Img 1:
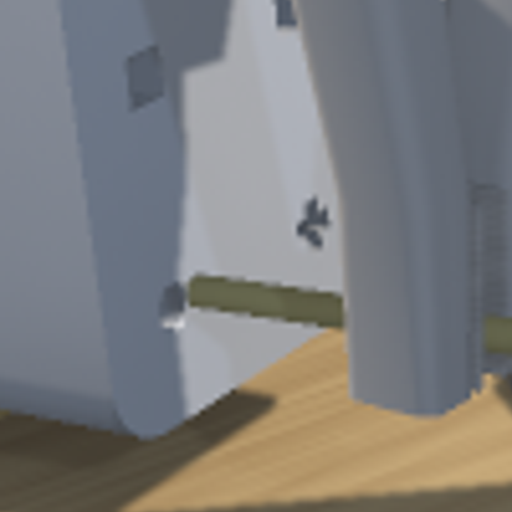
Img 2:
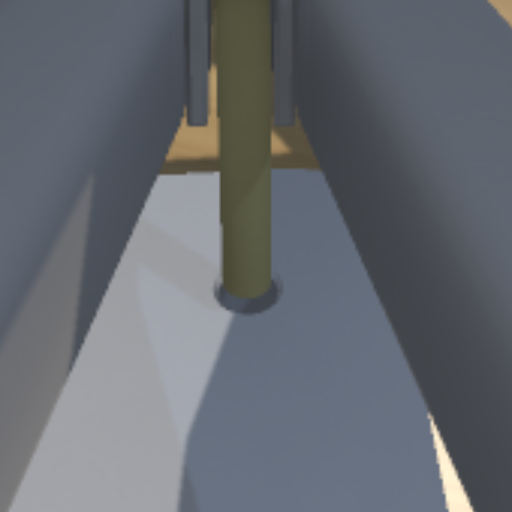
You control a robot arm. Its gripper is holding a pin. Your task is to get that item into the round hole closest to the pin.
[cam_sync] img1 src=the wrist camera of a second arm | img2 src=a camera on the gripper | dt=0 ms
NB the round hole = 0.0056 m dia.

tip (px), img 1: [196, 290]
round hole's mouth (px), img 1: [174, 307]
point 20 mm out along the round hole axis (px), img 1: [298, 327]
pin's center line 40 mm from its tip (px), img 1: [456, 328]
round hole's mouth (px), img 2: [248, 287]
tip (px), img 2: [246, 279]
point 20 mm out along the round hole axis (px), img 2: [242, 121]
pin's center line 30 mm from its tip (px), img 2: [242, 11]
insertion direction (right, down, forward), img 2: [0.02, 0.86, 0.51]
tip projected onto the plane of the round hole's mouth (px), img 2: [247, 310]
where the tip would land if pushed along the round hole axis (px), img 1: [172, 286]

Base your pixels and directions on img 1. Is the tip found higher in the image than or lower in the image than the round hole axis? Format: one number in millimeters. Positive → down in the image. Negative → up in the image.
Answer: -2.6

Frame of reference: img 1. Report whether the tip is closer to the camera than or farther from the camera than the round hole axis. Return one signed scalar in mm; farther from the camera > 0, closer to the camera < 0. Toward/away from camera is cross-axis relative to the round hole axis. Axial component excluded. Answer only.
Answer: -1.1

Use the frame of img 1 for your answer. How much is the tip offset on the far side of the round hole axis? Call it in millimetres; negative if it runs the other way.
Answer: -1.1

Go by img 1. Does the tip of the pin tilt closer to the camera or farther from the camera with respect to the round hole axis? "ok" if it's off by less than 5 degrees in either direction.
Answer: ok

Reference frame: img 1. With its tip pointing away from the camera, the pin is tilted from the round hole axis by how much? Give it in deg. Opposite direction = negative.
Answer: 1

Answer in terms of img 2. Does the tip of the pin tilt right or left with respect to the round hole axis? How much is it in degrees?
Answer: left, 1 degree

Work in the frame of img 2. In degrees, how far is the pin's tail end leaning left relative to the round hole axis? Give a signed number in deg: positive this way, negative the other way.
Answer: -1

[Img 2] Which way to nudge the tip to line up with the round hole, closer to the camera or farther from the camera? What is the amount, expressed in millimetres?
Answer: farther, 2.8 mm

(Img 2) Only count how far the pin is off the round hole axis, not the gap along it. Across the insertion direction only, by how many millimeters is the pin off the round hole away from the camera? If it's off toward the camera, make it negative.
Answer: -2.8 mm
